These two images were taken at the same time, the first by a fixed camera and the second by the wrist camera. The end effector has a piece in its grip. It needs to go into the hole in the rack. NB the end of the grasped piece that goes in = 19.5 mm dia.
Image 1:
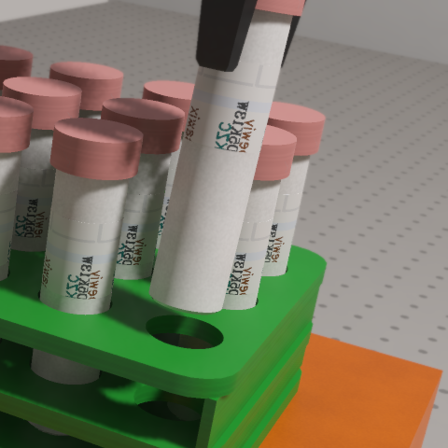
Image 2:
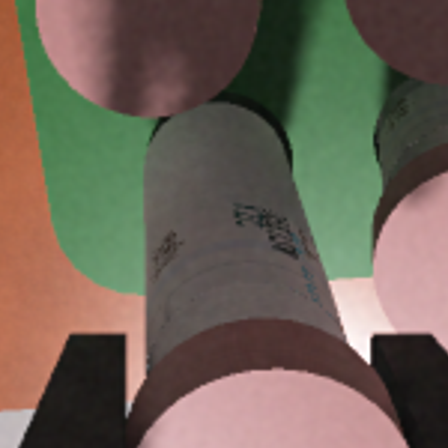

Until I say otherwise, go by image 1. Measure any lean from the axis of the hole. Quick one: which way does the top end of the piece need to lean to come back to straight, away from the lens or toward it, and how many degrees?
Toward the lens, 6.9°
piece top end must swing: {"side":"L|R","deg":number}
{"side":"L","deg":2.7}
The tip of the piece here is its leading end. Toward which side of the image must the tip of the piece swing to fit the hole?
Right
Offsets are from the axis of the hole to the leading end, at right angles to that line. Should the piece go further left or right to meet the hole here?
right
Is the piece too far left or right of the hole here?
left
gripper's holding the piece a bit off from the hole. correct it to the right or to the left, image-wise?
to the right
